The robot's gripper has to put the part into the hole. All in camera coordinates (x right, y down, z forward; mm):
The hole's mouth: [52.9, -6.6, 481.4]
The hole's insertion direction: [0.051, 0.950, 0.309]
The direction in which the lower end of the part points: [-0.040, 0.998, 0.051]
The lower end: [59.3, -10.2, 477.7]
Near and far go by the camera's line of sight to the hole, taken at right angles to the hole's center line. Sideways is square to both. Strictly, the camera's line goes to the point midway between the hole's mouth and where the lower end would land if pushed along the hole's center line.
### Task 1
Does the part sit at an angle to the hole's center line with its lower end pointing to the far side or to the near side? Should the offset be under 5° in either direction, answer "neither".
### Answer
Near side

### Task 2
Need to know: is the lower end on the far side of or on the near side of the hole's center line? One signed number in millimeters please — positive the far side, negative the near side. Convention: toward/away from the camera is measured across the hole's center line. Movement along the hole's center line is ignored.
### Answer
-1.7

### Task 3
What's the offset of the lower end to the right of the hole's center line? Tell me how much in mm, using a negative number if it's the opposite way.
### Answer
6.9

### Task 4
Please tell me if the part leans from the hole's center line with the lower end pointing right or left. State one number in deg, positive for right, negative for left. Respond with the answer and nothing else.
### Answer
-4
